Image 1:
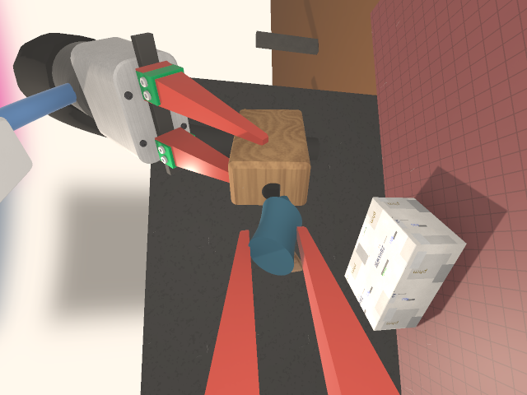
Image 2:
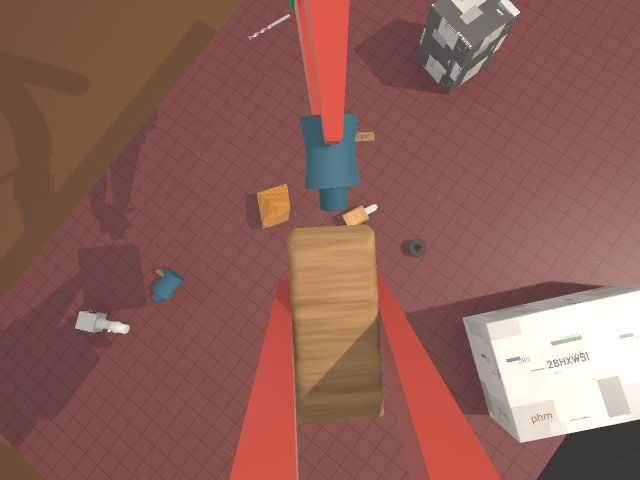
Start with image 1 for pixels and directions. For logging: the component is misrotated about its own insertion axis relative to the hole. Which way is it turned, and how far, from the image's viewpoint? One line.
counterclockwise 30 degrees
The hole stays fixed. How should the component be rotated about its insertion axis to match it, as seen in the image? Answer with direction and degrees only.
clockwise 30 degrees
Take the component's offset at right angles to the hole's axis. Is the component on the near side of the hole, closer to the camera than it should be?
No
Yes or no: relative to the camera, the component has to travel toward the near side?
Yes
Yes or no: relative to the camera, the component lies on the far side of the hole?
Yes
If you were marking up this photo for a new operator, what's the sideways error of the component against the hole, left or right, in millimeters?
Right, 5.8 mm
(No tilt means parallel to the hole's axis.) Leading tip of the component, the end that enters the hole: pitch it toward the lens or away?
Toward the lens
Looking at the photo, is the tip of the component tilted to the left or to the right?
To the right.
